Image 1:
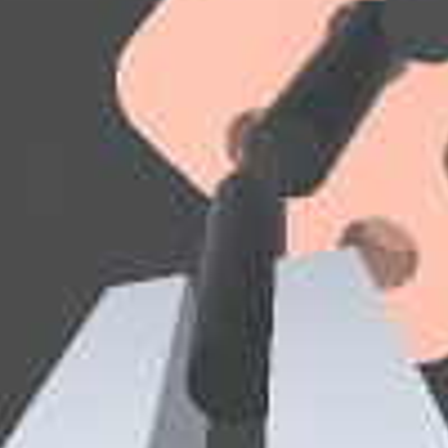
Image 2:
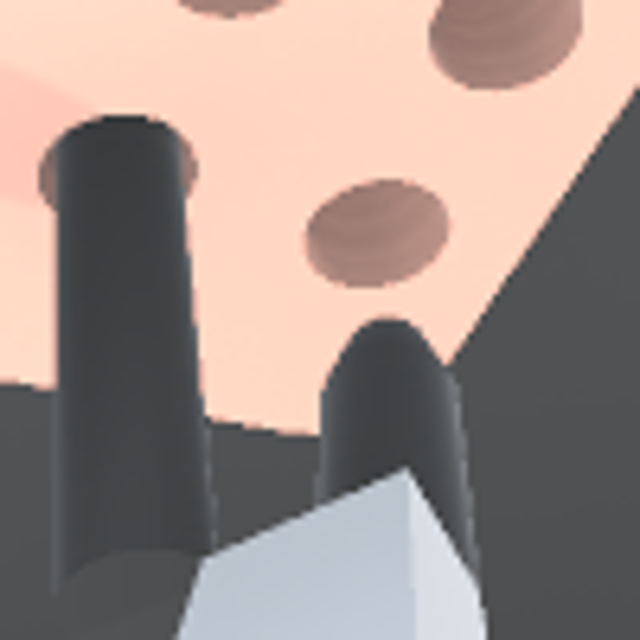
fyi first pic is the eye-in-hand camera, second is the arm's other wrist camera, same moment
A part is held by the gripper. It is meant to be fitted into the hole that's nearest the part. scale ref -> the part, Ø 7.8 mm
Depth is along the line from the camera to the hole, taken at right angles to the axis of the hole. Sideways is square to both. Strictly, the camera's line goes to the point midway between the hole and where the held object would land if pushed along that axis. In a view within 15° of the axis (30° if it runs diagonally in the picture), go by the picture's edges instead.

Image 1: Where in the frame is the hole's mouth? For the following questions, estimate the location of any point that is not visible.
[265, 148]
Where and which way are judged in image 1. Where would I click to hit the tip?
[250, 186]
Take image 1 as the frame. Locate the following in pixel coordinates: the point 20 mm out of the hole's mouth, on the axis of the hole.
[202, 230]
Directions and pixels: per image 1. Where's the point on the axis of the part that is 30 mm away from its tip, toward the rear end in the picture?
[239, 330]
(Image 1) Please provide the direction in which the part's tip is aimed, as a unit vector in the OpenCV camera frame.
[-0.01, -0.52, 0.86]
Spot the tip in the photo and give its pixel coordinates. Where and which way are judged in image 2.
[387, 354]
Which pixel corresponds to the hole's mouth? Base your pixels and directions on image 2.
[377, 235]
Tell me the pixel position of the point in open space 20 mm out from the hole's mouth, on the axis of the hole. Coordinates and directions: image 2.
[436, 503]
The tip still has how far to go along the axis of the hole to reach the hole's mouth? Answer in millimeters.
11 mm
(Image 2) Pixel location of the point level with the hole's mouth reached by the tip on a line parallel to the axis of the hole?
[358, 218]
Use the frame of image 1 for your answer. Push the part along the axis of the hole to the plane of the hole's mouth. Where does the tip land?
[281, 144]
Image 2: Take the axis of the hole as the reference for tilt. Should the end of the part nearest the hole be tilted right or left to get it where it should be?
left
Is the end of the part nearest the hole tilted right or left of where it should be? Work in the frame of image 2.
right
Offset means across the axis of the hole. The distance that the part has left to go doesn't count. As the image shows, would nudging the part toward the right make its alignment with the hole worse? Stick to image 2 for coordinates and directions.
No
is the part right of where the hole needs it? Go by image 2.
no
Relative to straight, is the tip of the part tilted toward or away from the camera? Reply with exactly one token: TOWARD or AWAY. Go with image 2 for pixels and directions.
AWAY
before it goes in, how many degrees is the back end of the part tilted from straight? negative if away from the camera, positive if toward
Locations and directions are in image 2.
+17°
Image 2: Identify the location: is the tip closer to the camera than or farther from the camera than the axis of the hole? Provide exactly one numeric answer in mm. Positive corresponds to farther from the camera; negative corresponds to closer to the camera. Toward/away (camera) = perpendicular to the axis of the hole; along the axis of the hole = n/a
-2
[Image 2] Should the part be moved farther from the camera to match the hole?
Yes
